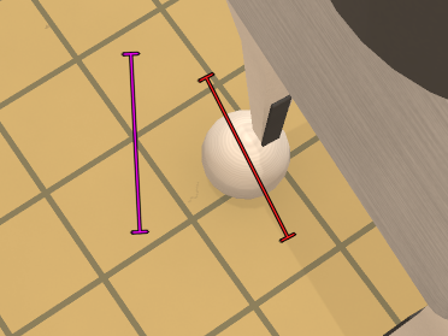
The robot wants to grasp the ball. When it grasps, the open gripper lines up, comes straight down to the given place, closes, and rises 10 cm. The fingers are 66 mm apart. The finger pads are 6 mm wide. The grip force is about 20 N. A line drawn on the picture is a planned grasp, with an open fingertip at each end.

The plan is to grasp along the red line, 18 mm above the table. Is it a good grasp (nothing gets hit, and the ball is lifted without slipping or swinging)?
Yes.
